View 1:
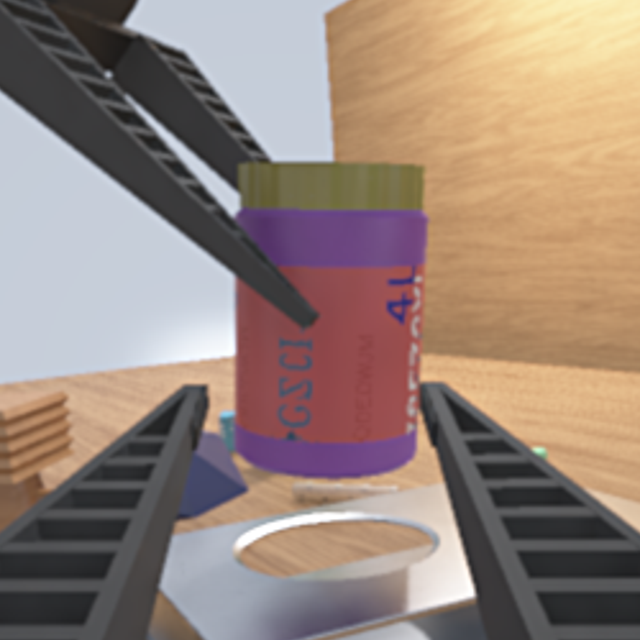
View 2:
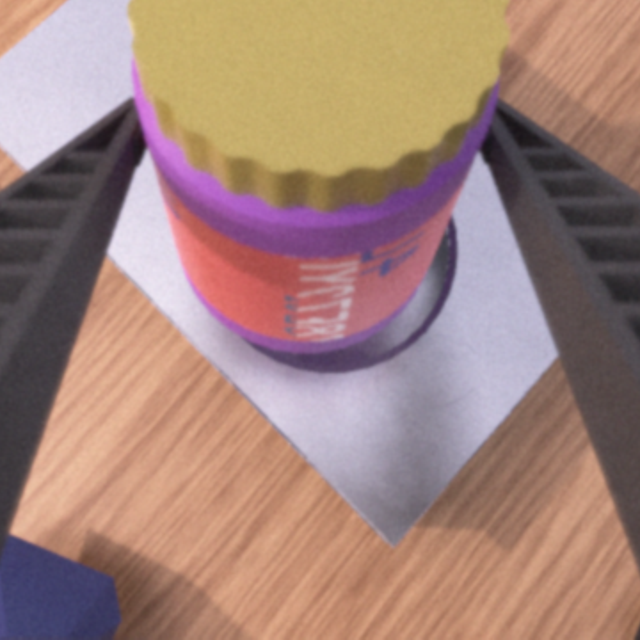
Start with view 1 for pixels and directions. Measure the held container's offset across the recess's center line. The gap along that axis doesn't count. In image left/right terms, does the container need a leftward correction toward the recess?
No
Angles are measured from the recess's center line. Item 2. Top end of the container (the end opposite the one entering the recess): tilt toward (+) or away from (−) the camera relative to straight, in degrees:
4°
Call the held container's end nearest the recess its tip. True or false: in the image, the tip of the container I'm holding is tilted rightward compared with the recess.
False
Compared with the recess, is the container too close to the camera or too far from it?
Too far
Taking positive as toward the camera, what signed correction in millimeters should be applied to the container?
+7 mm
